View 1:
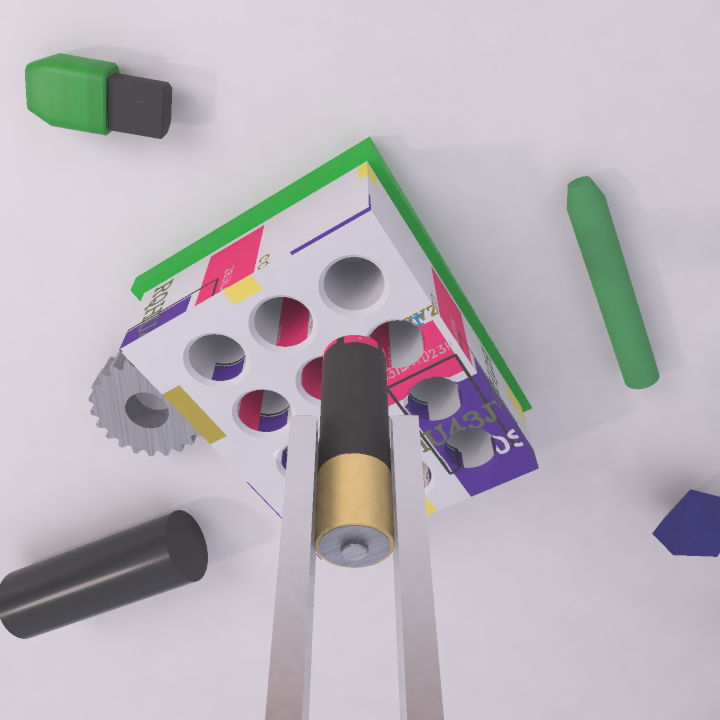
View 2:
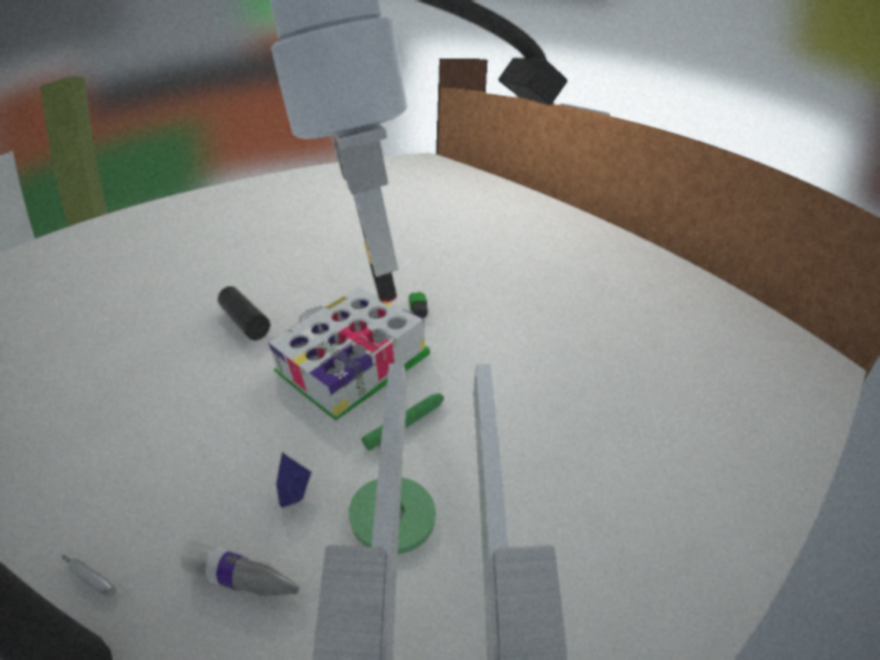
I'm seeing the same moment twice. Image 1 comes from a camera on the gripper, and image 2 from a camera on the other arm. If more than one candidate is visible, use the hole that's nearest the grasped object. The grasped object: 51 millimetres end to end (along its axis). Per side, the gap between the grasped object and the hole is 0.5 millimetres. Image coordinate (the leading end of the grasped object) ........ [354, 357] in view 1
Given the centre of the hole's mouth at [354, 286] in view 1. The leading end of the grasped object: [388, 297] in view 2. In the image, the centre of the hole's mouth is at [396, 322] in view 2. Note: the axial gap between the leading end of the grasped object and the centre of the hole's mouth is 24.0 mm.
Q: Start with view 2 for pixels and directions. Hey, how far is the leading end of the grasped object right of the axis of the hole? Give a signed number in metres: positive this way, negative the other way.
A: -0.005
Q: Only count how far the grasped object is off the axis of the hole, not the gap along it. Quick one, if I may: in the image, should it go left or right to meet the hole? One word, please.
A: right
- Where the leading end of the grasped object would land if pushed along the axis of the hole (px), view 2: [390, 323]
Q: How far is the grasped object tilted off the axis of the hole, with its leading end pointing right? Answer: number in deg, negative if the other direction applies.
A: +7
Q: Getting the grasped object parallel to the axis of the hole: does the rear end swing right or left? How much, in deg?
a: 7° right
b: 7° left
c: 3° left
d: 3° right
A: a
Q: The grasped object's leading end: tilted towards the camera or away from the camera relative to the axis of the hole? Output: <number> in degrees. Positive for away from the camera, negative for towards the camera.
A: +1
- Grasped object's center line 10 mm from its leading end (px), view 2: [385, 286]
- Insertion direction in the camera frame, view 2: [0.01, 0.79, 0.61]
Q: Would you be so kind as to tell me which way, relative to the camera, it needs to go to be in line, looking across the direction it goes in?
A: Away from the camera
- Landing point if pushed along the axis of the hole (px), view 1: [354, 302]
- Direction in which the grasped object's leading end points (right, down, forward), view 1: [0.00, -0.67, 0.74]
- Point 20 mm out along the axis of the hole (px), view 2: [394, 300]
